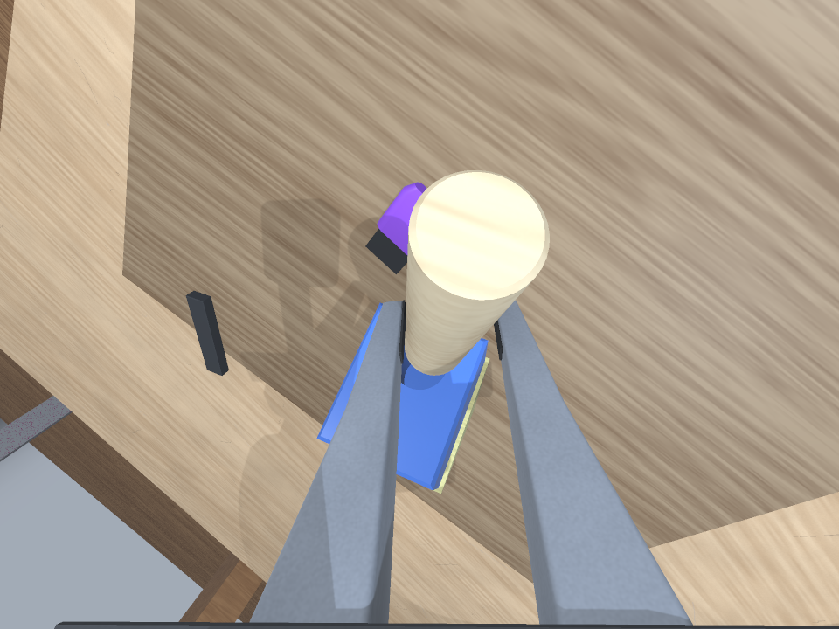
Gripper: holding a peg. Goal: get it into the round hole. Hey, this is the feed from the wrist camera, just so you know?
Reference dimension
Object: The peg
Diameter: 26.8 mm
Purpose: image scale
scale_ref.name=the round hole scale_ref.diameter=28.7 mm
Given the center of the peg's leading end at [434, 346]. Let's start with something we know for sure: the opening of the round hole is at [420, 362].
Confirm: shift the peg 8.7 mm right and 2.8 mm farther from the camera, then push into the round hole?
No. That move goes the wrong way. Swing the peg's rear end 6 degrees left and 8 degrees farther from the camera, pivoting on its tip. Move the peg 8.7 mm left and 2.8 mm farther from the camera. Then slide it straight in.
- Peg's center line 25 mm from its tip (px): [438, 334]
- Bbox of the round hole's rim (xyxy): [392, 335, 448, 389]
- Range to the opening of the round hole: 21.6 cm
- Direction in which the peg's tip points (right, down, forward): [-0.04, 0.26, 0.96]
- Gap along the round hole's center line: 27.8 mm
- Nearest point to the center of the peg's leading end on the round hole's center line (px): [413, 346]
